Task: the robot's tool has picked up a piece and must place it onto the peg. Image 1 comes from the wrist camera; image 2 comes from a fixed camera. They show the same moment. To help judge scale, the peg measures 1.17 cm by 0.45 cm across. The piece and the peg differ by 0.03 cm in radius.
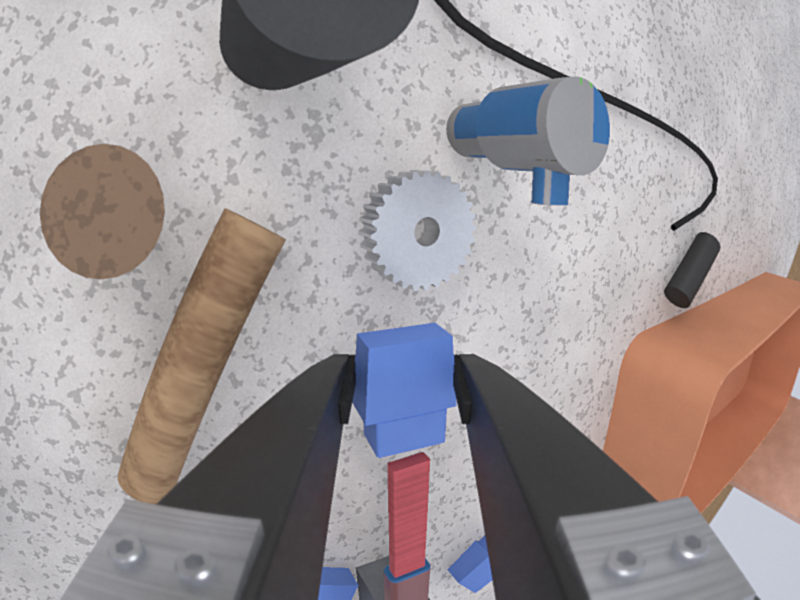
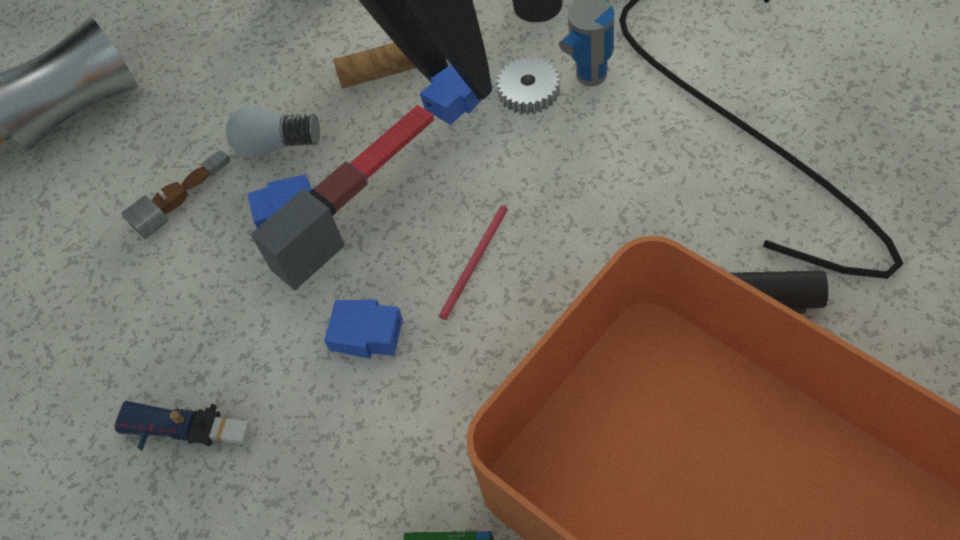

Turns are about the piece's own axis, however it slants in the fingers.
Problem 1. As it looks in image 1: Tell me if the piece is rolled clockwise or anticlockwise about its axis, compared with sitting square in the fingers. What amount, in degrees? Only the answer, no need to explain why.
21 deg anticlockwise
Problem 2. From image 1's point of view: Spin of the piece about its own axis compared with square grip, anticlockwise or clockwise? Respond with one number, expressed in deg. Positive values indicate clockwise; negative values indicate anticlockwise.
-21
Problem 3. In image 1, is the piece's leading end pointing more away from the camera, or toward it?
Away
